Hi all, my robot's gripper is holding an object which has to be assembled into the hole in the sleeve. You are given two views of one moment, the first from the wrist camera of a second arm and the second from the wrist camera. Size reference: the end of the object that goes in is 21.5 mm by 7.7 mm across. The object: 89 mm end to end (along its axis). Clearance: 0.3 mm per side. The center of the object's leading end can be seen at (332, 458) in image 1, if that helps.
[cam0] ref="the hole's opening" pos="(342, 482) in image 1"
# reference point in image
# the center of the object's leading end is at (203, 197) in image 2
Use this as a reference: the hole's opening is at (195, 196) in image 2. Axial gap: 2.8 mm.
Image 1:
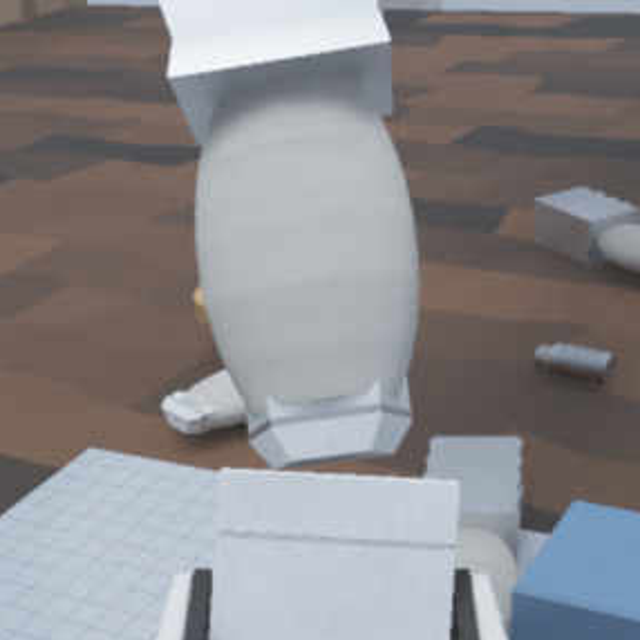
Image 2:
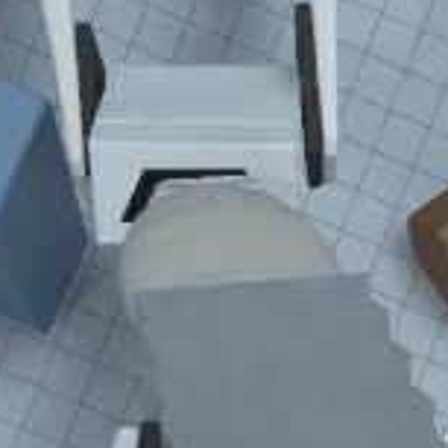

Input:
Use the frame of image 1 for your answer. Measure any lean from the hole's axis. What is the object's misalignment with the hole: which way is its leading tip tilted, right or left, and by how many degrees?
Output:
Right, 11 degrees
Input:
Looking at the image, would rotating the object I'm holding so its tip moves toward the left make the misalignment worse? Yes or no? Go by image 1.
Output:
No
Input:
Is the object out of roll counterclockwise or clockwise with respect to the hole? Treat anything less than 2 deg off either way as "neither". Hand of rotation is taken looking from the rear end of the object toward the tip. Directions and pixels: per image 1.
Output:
neither
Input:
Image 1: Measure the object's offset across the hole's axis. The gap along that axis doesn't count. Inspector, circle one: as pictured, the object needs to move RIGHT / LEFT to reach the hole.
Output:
Right
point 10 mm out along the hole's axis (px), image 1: (347, 404)
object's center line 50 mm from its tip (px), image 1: (283, 66)
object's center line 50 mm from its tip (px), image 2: (260, 372)
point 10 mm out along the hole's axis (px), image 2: (190, 226)
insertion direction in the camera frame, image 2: [0.01, -0.62, 0.78]
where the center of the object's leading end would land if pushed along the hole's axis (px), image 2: (205, 188)
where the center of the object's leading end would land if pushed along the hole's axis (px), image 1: (331, 480)
